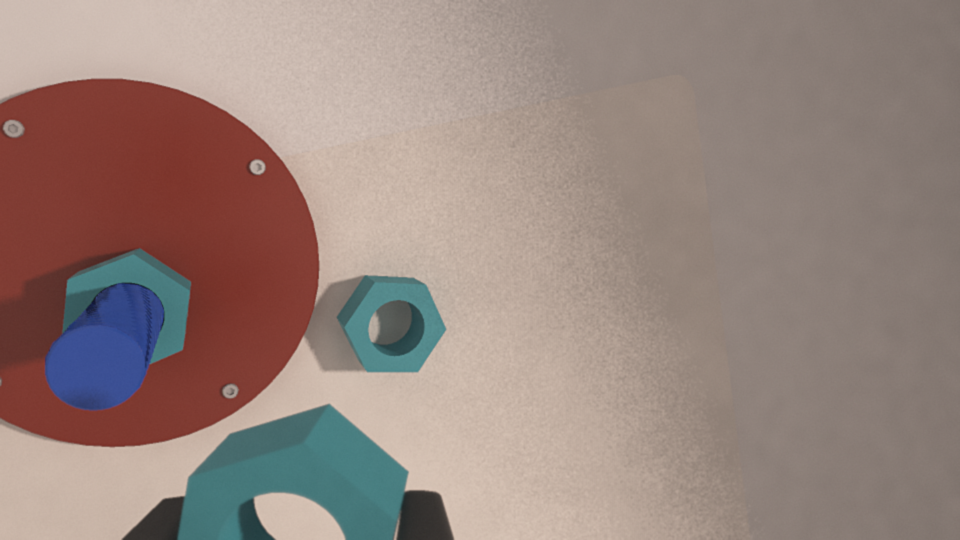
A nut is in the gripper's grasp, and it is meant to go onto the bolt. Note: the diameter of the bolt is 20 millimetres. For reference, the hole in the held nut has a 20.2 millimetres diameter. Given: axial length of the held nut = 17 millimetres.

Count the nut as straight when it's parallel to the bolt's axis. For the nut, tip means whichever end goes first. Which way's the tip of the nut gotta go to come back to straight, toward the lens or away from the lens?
Away

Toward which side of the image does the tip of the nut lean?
Right

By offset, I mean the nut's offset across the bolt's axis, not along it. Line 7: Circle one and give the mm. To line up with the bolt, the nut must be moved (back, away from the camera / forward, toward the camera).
Forward, toward the camera, 9.8 mm

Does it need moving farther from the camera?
No.

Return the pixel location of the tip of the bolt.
(95, 368)

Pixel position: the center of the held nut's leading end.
(310, 499)

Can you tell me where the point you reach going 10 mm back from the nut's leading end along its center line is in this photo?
(294, 529)

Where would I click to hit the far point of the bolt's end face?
(93, 408)

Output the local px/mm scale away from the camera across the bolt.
4.5

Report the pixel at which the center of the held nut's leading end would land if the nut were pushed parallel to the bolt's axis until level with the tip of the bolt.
(285, 411)

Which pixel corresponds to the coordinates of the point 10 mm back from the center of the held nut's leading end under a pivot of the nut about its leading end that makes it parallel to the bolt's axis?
(318, 527)
